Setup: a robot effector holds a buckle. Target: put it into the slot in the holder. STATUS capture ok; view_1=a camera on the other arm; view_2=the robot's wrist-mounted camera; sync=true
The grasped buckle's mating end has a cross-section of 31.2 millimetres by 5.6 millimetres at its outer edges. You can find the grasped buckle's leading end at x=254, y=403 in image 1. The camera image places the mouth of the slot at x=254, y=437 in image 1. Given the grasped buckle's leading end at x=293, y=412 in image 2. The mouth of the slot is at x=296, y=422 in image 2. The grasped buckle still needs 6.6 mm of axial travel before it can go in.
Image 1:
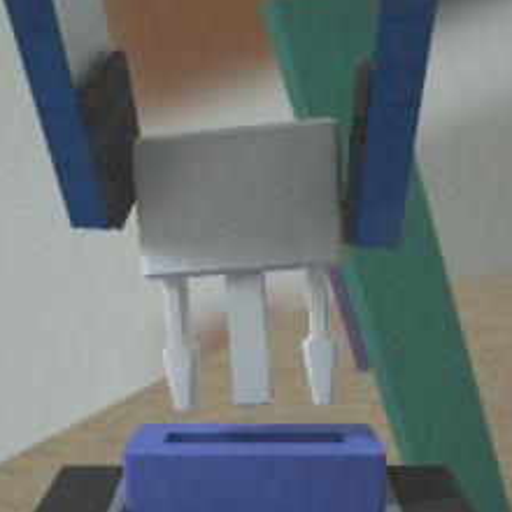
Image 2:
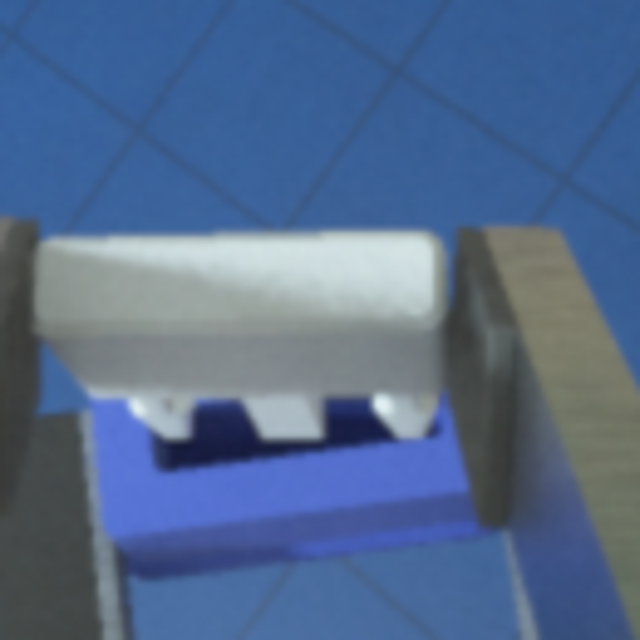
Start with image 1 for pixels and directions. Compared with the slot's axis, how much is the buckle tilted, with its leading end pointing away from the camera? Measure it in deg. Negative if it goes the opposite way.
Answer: -2

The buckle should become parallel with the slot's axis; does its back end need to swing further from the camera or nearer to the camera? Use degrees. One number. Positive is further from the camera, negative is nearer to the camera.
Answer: -2

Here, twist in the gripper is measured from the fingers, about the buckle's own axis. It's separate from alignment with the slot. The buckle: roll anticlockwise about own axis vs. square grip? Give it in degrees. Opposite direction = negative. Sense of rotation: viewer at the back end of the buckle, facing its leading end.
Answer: 0

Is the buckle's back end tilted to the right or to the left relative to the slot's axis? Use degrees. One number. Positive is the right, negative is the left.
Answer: -4

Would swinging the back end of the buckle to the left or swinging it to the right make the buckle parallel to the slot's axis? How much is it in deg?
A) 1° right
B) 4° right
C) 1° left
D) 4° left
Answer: B

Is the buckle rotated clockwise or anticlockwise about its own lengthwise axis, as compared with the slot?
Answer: Clockwise

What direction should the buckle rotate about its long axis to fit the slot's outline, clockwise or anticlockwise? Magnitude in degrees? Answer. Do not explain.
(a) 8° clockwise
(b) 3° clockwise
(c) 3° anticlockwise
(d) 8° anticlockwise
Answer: d
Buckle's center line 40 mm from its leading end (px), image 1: x=237, y=172
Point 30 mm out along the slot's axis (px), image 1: x=254, y=270
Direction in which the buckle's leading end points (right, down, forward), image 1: [0.07, 0.98, 0.17]
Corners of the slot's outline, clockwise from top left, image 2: x=146, y=411, x=437, y=371, x=448, y=435, x=153, y=474
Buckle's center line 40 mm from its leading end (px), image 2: x=241, y=303
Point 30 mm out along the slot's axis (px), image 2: x=285, y=360
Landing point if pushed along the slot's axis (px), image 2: x=295, y=424
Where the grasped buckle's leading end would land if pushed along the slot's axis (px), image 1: x=254, y=438

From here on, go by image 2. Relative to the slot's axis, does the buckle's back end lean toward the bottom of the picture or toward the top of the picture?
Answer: Up

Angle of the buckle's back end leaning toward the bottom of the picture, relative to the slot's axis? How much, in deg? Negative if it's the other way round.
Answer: -2
